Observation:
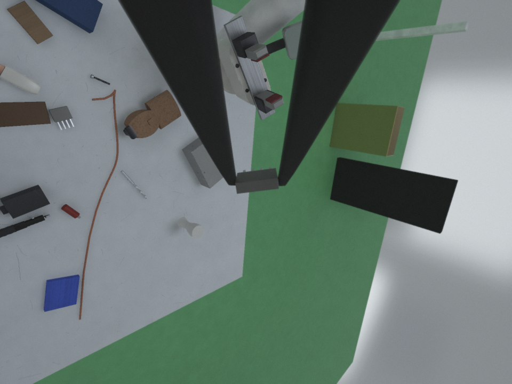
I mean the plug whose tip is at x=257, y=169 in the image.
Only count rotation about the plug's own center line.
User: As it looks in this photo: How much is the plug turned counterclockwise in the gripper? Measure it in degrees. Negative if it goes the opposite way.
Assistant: 8

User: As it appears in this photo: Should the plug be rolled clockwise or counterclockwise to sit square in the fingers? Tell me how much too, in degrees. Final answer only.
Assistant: clockwise, 8 degrees

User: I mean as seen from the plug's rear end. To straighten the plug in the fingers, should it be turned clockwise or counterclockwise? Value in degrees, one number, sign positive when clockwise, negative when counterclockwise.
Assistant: 8
